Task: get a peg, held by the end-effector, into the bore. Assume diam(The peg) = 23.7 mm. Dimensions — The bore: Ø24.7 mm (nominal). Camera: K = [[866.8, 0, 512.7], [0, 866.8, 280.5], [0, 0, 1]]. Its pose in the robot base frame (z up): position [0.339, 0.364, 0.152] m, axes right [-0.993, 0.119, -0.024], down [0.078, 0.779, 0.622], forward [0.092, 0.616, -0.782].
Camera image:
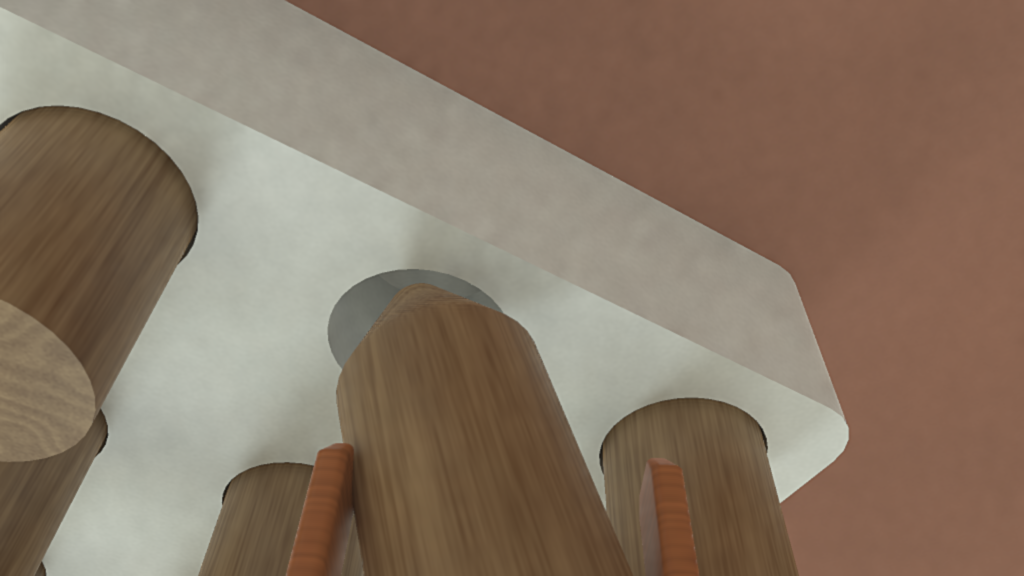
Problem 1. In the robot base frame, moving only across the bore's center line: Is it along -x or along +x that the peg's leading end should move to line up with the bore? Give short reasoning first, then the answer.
Move right ≈ 1.2 mm, along [-0.95, 0.30, 0.00]
Move farther from the camera ≈ 7.4 mm, along [0.30, 0.95, 0.00]
x: 1.2 × -0.95 + 7.4 × 0.3 = 1.1 mm
Final answer: +x

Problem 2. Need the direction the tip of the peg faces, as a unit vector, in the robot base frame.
[0.28, -0.06, -0.96]

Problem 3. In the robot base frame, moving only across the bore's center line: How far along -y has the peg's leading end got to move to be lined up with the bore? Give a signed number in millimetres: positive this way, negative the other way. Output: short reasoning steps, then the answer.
Move right ≈ 1.2 mm, along [-0.95, 0.30, 0.00]
Move farther from the camera ≈ 7.4 mm, along [0.30, 0.95, 0.00]
y: 1.2 × 0.3 + 7.4 × 0.95 = 7.4 mm
Final answer: -7.4

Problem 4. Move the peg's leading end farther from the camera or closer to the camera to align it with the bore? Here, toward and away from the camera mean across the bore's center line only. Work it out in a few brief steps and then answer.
Tip at [417, 304], bore at [420, 342]
Gap along the axis ≈ 1.1 mm
Pushed straight in, it lands at [418, 299]
Its miss has a component of 42.4 px closer to the camera
Scale that way ≈ 5.72 px/mm
Offset = 42.4 / 5.72 = 7.4 mm
Final answer: farther

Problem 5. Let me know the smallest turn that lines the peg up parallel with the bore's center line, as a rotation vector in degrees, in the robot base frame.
[3, 16, 0]

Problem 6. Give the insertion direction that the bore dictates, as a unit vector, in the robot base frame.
[0.00, 0.00, -1.00]

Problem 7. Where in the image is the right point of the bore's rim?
[511, 356]

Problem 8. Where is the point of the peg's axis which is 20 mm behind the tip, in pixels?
[451, 421]

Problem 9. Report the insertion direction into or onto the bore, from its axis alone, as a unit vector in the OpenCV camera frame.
[0.02, -0.62, 0.78]

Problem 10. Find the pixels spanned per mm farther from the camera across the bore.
5.5

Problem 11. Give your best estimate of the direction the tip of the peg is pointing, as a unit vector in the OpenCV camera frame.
[-0.27, -0.62, 0.74]
